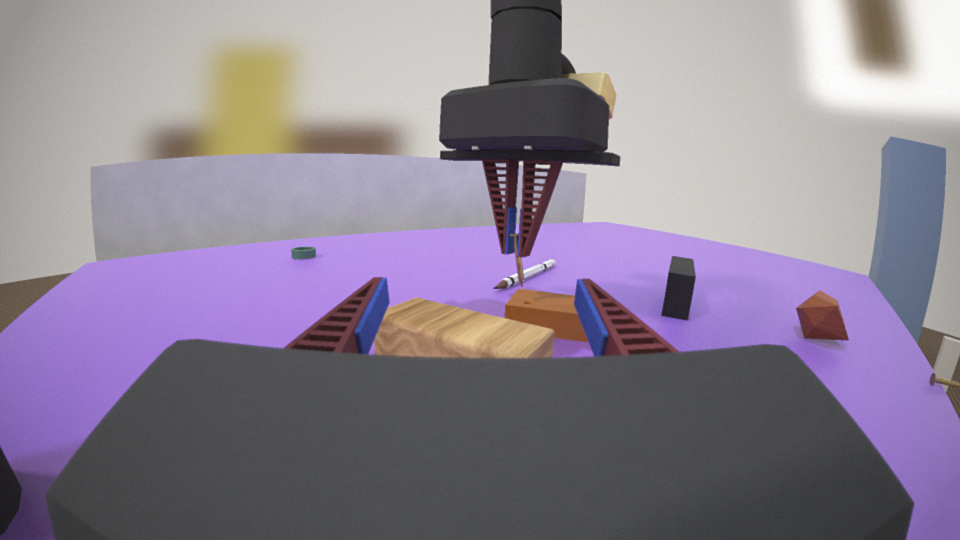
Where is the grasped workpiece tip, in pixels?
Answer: (522,287)
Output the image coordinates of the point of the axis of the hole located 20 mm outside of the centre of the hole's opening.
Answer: (529,270)
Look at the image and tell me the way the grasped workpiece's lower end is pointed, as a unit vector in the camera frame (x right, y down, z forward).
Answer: [0.13, 0.99, 0.10]
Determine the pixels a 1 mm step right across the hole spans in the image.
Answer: 1.6
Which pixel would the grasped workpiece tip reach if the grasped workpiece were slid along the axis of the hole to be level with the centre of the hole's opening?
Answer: (520,302)
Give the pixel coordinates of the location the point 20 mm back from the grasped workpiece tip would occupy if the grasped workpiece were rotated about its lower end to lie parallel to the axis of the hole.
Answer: (524,254)
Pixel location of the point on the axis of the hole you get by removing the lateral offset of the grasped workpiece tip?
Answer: (528,287)
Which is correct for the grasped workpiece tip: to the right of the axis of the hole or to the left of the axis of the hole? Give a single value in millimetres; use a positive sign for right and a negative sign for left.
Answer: -3.9
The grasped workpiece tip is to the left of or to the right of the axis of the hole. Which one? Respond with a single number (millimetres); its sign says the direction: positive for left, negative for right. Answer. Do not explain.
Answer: 3.9
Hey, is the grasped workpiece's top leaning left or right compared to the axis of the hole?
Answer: left
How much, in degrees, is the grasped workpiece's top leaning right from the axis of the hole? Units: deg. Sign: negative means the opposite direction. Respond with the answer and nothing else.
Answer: -11
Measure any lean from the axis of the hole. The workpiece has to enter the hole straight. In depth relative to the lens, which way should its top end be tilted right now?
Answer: Toward the lens
